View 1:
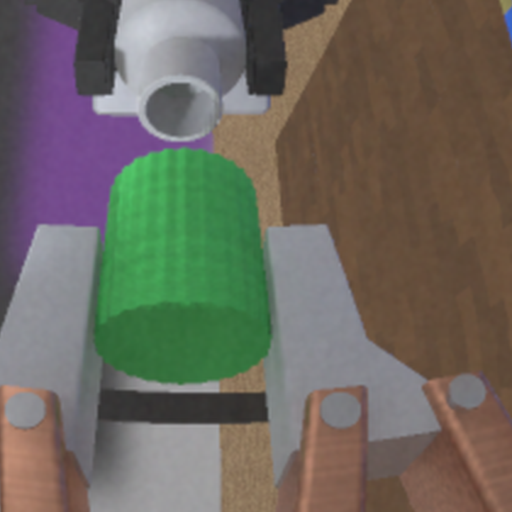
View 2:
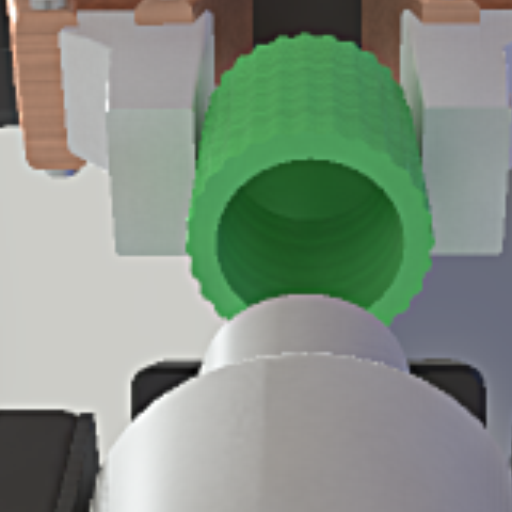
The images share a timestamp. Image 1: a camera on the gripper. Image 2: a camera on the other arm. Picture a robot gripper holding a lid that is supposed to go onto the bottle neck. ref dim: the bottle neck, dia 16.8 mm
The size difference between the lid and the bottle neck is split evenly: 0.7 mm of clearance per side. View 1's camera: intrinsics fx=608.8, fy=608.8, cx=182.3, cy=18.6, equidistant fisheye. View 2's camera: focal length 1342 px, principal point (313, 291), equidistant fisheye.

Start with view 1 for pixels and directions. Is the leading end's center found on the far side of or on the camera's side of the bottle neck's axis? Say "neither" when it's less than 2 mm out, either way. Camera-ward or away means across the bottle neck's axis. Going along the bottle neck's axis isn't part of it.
neither
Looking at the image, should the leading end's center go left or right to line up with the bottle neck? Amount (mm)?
0.6 mm left
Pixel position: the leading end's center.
(183, 200)
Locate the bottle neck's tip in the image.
(180, 110)
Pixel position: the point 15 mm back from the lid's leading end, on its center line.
(183, 274)
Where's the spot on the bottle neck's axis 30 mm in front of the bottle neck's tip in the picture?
(179, 228)
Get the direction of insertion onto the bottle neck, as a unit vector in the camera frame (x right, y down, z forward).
[0.00, -0.50, 0.87]
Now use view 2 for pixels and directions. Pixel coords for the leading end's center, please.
(310, 245)
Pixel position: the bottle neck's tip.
(304, 382)
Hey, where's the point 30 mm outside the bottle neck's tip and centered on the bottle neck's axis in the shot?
(303, 215)
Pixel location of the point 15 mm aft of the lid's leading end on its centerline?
(309, 179)
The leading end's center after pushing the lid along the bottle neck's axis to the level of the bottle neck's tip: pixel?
(312, 385)
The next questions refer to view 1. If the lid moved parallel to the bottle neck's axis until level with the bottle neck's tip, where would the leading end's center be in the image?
(183, 109)
